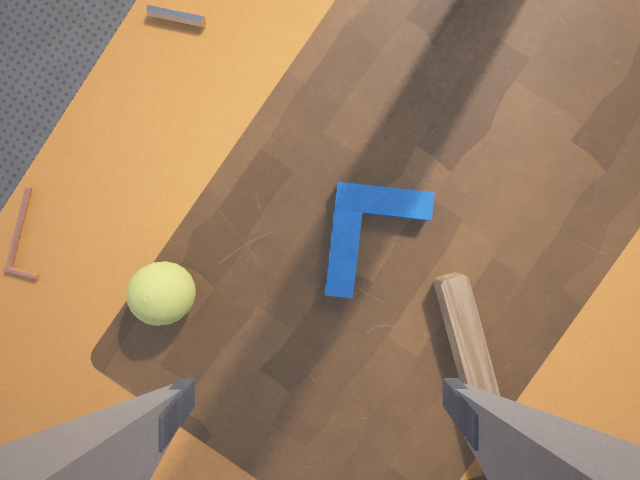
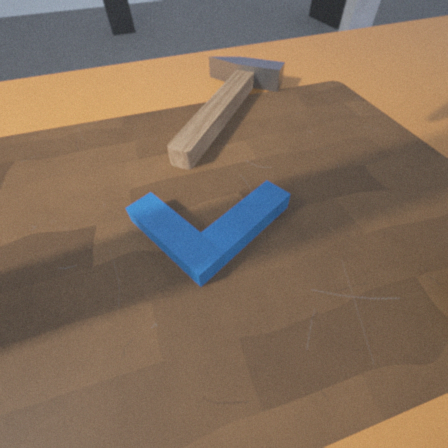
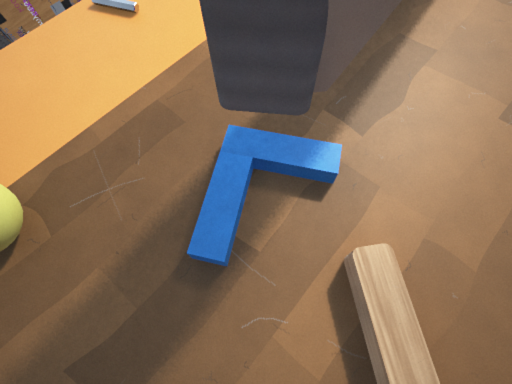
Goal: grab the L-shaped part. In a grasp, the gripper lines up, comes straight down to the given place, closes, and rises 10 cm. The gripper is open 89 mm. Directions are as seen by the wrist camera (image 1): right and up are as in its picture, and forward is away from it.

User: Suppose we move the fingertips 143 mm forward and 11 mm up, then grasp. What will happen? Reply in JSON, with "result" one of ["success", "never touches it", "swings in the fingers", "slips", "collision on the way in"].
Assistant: {"result": "slips"}
